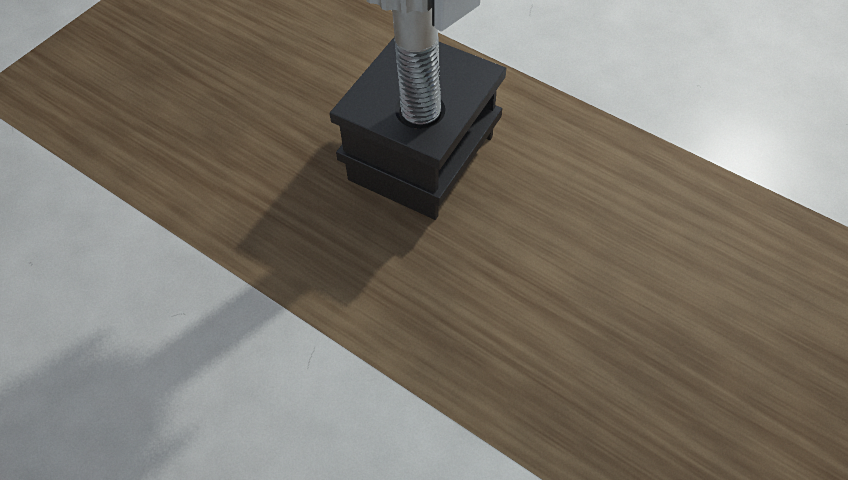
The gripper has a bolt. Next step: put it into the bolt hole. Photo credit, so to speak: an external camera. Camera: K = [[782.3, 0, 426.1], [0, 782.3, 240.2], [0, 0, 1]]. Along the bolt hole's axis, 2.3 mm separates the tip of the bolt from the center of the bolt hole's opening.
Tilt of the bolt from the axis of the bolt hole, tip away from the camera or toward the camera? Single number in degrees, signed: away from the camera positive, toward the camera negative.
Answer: -2
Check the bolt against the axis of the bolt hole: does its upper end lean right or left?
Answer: Left
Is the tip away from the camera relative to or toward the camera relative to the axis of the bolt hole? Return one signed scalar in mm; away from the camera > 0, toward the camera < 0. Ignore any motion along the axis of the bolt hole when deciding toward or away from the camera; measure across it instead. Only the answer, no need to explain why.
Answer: -2.9
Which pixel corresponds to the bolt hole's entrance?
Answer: (420, 109)
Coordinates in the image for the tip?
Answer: (421, 110)
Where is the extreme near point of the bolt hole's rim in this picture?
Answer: (420, 125)
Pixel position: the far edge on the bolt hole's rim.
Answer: (419, 94)
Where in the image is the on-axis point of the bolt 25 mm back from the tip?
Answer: (418, 72)
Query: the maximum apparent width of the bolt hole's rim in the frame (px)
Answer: 42
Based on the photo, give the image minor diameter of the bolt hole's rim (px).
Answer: 31
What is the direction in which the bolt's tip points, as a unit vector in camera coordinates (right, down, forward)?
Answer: [0.04, 0.58, 0.82]
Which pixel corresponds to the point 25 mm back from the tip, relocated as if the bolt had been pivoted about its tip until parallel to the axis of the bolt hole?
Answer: (420, 73)
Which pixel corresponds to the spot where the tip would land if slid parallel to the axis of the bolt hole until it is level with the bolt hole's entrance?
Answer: (421, 114)
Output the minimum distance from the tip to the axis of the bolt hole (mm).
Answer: 3.0
